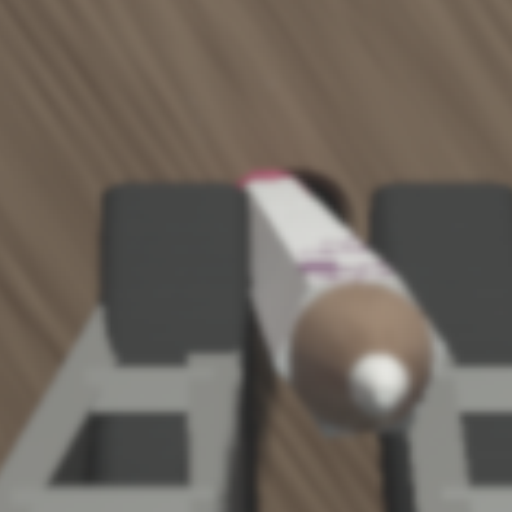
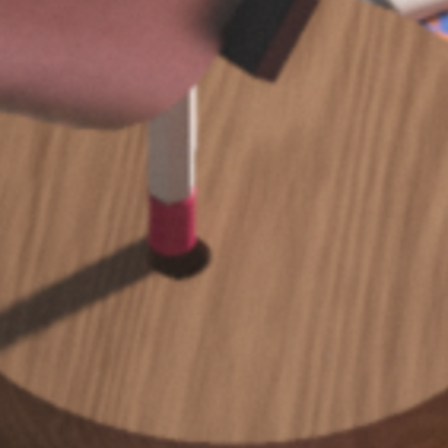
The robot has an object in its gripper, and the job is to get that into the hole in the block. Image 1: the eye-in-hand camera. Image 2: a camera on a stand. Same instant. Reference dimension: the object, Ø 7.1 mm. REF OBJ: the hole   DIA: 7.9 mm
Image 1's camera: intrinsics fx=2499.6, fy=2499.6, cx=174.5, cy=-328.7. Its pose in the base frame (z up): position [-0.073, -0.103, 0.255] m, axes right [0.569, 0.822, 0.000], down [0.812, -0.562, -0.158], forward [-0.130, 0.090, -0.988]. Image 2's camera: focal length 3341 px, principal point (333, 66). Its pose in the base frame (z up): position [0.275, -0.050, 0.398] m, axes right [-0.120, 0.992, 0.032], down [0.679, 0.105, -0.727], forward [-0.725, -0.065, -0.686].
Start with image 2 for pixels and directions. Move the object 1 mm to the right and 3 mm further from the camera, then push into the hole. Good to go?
No. That move goes the wrong way. Move the object 1 mm to the right and 3 mm nearer to the camera. Then guide it straight in.
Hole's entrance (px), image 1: (298, 226)
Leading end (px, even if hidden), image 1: (267, 212)
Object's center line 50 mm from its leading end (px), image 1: (295, 256)
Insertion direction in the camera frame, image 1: [0.00, 0.16, 0.99]
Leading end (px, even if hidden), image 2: (171, 242)
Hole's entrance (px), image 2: (179, 256)
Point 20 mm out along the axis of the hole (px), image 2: (179, 160)
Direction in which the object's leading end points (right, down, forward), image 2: [-0.03, 0.73, 0.69]
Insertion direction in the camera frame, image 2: [-0.03, 0.73, 0.69]
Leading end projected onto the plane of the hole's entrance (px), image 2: (171, 243)
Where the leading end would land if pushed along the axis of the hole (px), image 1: (267, 212)
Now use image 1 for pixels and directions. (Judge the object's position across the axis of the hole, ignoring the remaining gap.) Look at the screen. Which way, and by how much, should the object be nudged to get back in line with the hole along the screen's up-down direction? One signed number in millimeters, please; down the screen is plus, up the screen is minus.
+1 mm
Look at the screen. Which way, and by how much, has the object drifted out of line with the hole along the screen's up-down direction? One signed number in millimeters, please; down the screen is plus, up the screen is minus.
-1 mm
